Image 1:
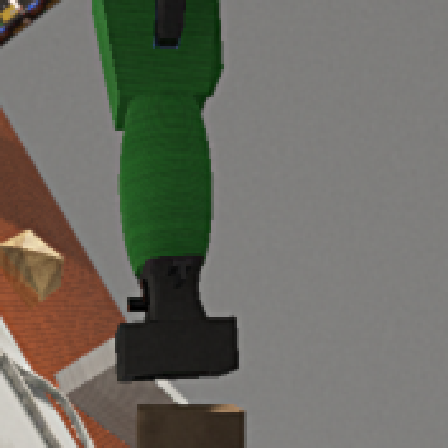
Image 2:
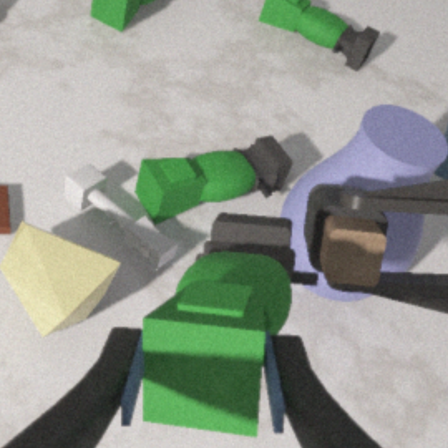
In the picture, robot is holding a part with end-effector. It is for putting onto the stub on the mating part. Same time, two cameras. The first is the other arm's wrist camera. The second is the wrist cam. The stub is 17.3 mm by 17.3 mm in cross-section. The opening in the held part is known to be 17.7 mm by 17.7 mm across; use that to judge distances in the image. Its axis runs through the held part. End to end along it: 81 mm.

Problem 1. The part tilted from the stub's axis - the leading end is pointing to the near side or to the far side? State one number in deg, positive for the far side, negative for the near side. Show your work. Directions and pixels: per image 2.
Leading end at [252, 250]
50 mm back along its center line: [226, 316]
If it were straight, that would be at [247, 308]
The difference has a component of 5.5 px to the far side
At about 3.88 px/mm, that's 5.5 / 3.88 = 1.4 mm
Its back end leans asin(1.4 / 50) = 2° that way, so its leading end points to the near side
Answer: -2

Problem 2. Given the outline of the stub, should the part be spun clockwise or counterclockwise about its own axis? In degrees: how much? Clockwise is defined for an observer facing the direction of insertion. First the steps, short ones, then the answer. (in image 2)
Across its leading end, its midline runs from [216, 247] to [290, 254]
Matched to the stub, that would run from [216, 245] to [289, 256]
So it's rolled about 3° counterclockwise
Answer: Clockwise, 3°

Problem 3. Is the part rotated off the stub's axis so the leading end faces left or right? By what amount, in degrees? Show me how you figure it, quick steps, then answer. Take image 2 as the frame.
Leading end at [252, 250]
50 mm back along its center line: [226, 316]
If it were straight, that would be at [247, 308]
The difference has a component of 22.8 px left
At about 4.11 px/mm, that's 22.8 / 4.11 = 5.5 mm
Its back end leans asin(5.5 / 50) = 6° that way, so its leading end points right
Answer: Right, 6°

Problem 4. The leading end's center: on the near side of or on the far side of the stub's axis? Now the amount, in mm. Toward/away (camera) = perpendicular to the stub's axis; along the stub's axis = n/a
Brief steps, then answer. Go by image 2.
Image 2: leading end at [252, 250], stub at [354, 258]
Image 1: leading end at [175, 376], stub at [188, 407]
Let g be the gap along the axis, d the offset away from image 2's camera, and s the offset to the right in image 2
s ≈ -30.7 mm
In image 2 it looks -13.8 mm out along the axis: 0.31 g + 0.93 d + 0.22 s = -13.8
In image 1 it looks 6.4 mm out along the axis: 1.0 g - 0.03 d - 0.07 s = 6.4
Solving: g = 4.0 mm, d = -8.9 mm
Answer: Near side, 8.9 mm

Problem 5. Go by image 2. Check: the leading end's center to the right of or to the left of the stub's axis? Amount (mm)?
Left, 30.7 mm
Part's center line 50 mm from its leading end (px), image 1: [160, 131]
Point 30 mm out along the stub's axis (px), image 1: [190, 224]
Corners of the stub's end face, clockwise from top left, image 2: [331, 228], [387, 234], [377, 287], [322, 281]
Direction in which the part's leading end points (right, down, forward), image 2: [0.20, -0.36, 0.91]
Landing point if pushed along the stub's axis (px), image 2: [253, 247]
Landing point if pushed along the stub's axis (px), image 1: [174, 396]

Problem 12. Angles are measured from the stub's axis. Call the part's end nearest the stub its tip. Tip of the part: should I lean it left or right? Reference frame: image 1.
Left.

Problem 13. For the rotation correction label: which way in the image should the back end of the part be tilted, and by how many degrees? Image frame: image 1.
Right, 4°
